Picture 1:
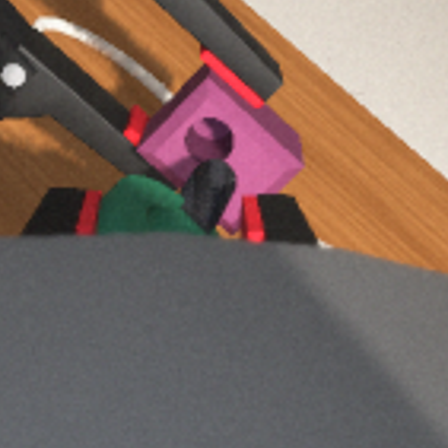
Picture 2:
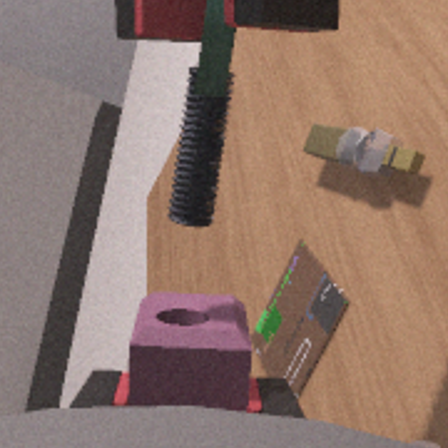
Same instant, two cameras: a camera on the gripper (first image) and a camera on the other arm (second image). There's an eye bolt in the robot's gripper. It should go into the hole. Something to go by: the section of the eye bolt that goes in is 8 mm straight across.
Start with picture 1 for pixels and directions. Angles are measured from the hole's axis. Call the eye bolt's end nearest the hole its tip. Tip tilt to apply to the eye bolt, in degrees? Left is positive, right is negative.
+8°
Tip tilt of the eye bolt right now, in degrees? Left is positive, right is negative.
-8°
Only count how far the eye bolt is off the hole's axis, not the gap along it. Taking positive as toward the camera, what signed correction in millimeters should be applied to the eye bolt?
+2.1 mm
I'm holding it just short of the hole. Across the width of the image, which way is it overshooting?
To the right.
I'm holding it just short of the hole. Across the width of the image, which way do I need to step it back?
To the left.
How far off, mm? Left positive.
-2.0 mm
